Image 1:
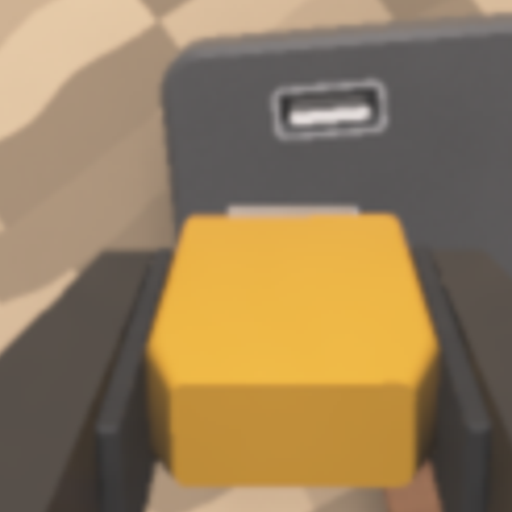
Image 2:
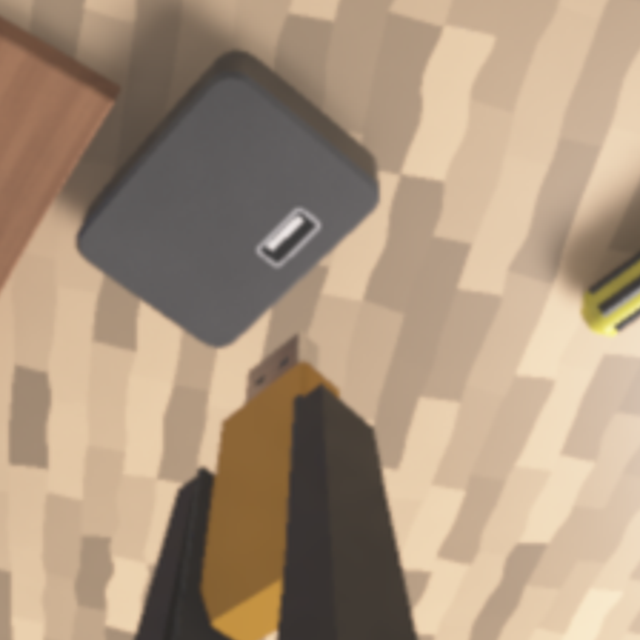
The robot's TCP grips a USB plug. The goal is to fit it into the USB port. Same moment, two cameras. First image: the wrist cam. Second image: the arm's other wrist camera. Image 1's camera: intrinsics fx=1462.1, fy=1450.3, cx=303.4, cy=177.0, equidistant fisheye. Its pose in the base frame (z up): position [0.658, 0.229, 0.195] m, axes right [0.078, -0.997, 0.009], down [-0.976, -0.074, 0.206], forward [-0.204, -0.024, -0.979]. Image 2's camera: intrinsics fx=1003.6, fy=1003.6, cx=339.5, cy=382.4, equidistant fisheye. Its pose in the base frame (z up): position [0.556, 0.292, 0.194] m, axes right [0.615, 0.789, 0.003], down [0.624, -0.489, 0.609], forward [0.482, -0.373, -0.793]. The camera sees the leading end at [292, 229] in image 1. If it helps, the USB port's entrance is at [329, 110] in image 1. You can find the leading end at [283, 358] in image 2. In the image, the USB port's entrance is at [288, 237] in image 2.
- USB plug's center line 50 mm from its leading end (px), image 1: [293, 424]

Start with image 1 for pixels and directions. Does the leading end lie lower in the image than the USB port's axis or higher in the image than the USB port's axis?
Lower

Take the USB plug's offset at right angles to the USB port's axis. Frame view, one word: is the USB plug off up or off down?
down

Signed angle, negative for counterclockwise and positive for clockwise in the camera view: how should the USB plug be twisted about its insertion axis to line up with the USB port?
-5°

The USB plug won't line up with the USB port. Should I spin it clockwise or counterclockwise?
Spin it 5° counterclockwise.
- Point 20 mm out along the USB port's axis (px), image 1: [334, 138]
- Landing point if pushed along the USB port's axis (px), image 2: [294, 213]
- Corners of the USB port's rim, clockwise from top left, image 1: [277, 93], [378, 85], [381, 126], [280, 134]
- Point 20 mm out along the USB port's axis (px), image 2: [284, 289]
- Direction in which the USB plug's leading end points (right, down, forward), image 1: [-0.01, -0.20, 0.98]
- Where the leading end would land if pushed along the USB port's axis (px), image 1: [291, 135]
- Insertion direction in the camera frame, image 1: [-0.01, -0.21, 0.98]

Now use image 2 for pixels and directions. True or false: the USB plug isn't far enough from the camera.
True
